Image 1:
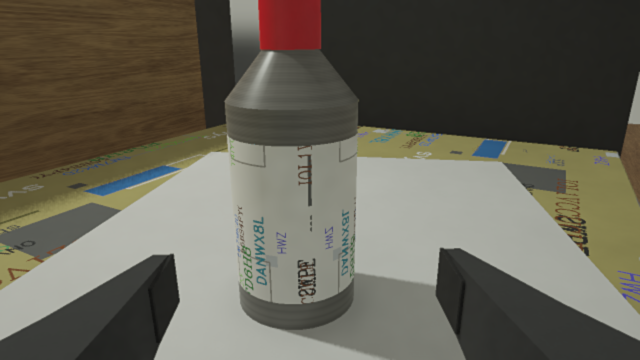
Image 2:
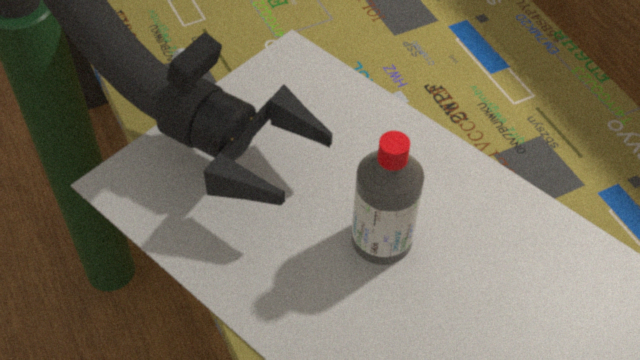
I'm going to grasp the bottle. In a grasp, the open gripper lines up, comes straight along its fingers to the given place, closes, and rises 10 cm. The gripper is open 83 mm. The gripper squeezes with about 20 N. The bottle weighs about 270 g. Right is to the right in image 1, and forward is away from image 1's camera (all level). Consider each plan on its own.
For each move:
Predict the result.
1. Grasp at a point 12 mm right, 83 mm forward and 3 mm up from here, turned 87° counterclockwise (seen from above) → It slips out as the fingers close.
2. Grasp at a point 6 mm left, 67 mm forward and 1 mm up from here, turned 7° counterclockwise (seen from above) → It slips out as the fingers close.
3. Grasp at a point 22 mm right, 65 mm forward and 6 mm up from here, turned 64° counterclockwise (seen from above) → The fingers miss it, and close on air.
